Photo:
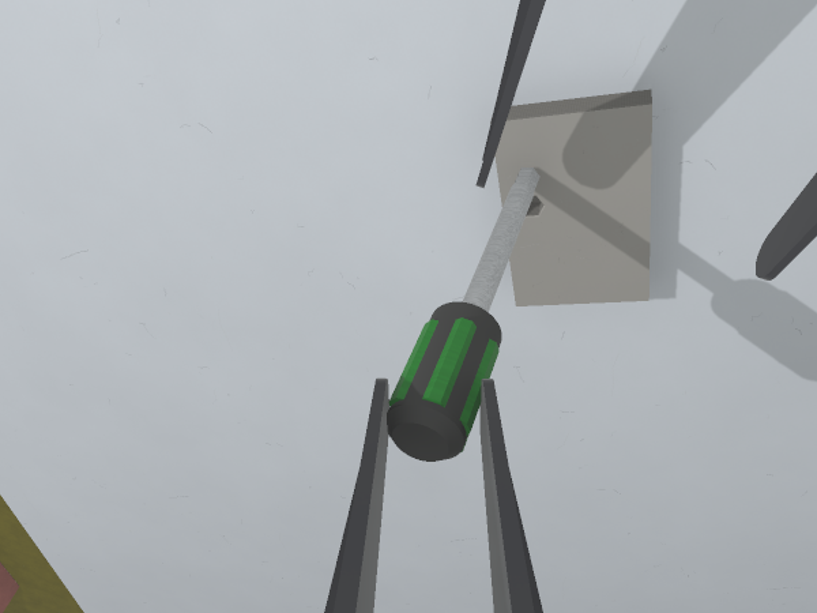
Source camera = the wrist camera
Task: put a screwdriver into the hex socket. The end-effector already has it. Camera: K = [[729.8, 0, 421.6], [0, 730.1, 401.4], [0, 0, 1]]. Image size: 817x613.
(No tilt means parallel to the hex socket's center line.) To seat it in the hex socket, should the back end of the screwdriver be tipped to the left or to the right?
right
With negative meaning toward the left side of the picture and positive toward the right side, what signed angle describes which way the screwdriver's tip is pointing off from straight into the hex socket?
+7.0°
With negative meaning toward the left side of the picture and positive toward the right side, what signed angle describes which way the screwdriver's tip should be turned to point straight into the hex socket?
-7.0°
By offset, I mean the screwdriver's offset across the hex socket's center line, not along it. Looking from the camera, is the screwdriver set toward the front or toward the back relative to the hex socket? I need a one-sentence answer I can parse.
It is set toward the front.
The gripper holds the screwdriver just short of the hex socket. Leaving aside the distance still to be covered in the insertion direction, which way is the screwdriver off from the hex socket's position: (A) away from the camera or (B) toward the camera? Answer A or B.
B
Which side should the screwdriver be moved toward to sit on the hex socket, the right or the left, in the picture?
right
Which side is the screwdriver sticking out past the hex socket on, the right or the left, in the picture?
left
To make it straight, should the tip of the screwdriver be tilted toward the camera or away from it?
The tip should be tilted 4.2° away from the camera.
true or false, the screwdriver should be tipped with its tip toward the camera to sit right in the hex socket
false
